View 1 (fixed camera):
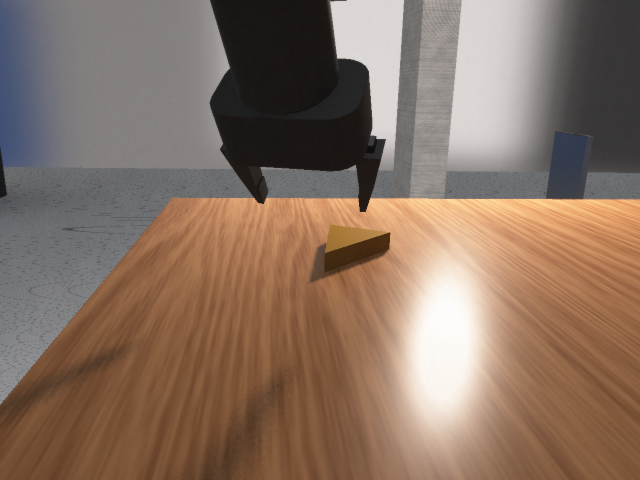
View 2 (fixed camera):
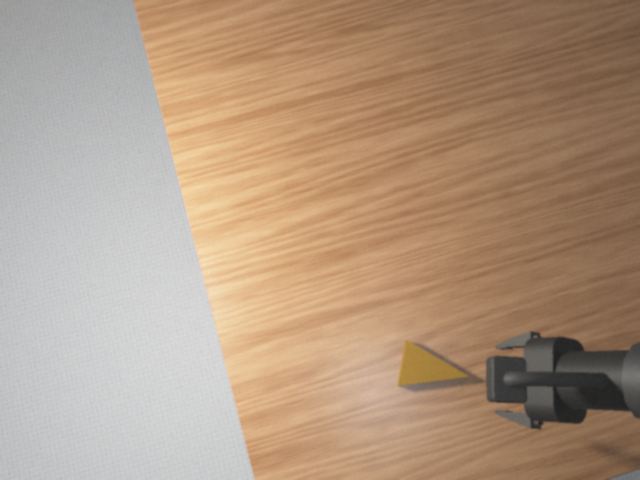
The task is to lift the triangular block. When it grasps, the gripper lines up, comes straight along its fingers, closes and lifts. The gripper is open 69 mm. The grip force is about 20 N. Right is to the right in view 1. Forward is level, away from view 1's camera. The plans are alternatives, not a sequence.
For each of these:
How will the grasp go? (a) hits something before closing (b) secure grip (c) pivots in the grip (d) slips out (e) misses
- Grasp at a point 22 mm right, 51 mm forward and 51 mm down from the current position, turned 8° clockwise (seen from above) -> b
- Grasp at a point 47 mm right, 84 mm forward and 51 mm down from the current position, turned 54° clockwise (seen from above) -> d
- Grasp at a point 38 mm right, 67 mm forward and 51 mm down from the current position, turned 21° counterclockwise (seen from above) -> b
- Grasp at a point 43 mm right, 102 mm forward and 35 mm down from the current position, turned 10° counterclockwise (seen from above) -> e
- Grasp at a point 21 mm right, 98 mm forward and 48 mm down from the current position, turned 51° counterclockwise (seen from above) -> d
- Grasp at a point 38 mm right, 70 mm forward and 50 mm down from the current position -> b
